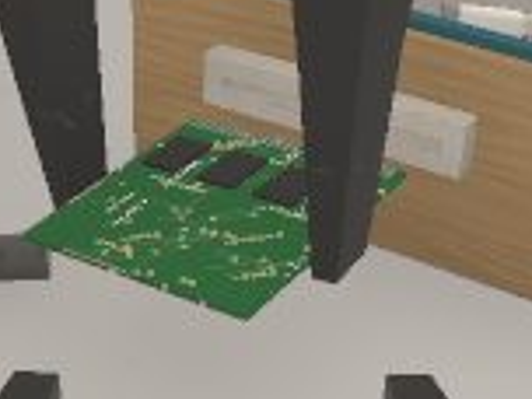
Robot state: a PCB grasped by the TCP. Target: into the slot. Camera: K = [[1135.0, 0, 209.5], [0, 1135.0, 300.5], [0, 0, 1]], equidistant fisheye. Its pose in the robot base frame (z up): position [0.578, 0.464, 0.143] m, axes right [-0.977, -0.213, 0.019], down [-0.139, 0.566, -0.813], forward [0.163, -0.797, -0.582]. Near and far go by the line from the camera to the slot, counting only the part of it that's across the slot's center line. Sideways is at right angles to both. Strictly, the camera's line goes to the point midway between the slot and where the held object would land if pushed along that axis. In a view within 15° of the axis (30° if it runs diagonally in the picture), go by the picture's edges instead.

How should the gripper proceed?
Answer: Swing the PCB's back end 6° toward the viewer, pivoting on its leading end. Twist it 6° clockwise, as seen from its back end. Move the PCB 1.2 mm toward the top of the picture and 1.4 mm toward the viewer. Then guide it straight in.
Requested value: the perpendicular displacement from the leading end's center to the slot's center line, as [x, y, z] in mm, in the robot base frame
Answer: [0.0, 0.0, 1.8]
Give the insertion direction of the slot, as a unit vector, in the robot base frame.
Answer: [-0.35, -0.94, 0.00]
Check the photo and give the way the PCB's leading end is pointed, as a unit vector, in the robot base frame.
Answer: [-0.42, -0.91, 0.07]
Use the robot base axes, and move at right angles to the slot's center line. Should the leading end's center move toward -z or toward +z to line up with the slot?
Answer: +z
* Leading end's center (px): [295, 145]
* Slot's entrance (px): [326, 114]
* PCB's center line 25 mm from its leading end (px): [223, 199]
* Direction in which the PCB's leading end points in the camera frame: [0.60, -0.51, 0.62]
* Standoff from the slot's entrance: 13.6 mm
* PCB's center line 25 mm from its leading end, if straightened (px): [231, 195]
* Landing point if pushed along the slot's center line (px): [325, 121]
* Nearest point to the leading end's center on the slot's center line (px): [295, 137]
